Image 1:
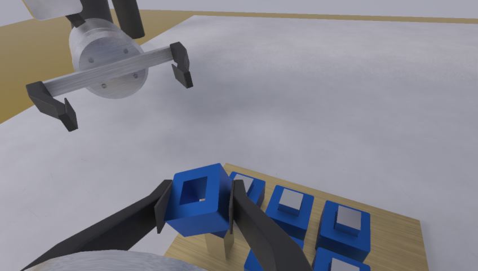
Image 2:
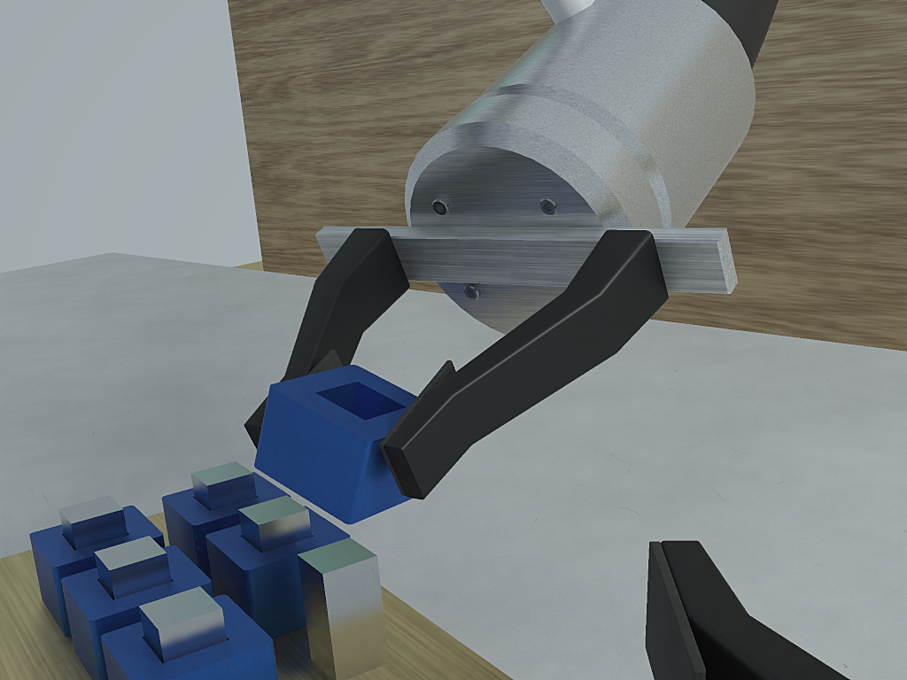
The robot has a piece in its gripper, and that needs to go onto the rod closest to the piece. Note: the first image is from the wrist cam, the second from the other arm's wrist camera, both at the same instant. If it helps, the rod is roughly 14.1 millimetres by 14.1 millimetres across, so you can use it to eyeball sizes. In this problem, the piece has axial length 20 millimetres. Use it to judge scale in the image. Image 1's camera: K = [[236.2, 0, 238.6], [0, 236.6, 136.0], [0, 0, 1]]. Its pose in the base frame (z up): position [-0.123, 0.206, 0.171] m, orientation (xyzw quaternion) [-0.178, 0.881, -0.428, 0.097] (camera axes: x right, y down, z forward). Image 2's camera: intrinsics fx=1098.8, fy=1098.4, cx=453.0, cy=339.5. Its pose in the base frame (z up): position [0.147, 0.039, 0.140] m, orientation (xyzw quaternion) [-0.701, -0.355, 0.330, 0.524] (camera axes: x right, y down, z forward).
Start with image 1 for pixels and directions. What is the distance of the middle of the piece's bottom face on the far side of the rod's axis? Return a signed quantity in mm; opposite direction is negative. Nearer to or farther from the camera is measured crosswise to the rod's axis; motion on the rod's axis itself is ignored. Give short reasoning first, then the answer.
Image 1: bottom at (209, 208), rod at (218, 225)
Image 2: bottom at (342, 479), rod at (336, 555)
Let g be the gap along the axis, d the offset away from image 1's camera, and s the offset to the right in image 1
s ≈ -4.0 mm
In image 1 it looks 9.9 mm out along the axis: 0.53 g + 0.85 d + 0.02 s = 9.9
In image 2 it looks 16.8 mm out along the axis: 0.91 g - 0.34 d + 0.21 s = 16.8
Solving: g = 19.3 mm, d = -0.3 mm
Answer: -0.3

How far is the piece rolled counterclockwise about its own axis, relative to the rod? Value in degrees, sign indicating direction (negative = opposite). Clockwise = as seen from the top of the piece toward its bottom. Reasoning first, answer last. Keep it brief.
Across its bottom, its midline runs from (187, 212) to (233, 203)
Matched to the rod, that would run from (190, 203) to (231, 213)
So it's rolled about 22° counterclockwise
Answer: 22

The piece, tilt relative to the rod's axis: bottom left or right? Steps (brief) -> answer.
Bottom at (209, 208)
20 mm back along its center line: (193, 190)
If it were straight, that would be at (206, 185)
The difference has a component of 12.8 px left
At about 1.91 px/mm, that's 12.8 / 1.91 = 6.7 mm
Its top leans asin(6.7 / 20) = 20° that way, so its bottom points right
Answer: right

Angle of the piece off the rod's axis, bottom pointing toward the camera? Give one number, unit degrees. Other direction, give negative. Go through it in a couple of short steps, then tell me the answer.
Bottom at (209, 208)
20 mm back along its center line: (193, 190)
If it were straight, that would be at (206, 185)
The difference has a component of 0.9 px toward the camera
At about 1.45 px/mm, that's 0.9 / 1.45 = 0.6 mm
Its top leans asin(0.6 / 20) = 2° that way, so its bottom points away from the camera
Answer: -2

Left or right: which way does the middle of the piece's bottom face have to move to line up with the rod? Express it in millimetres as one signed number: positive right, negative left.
4.0
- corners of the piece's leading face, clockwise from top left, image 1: (190, 191), (233, 182), (232, 229), (182, 237)
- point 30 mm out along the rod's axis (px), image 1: (214, 195)
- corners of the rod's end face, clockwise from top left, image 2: (297, 554), (349, 537), (377, 555), (322, 574)
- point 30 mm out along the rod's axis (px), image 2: (321, 434)
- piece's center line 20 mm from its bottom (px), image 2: (361, 400)
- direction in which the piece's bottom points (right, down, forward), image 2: [-0.24, 0.92, 0.32]
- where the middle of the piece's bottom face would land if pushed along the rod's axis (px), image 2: (352, 556)
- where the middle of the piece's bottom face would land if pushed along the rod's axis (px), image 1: (212, 226)
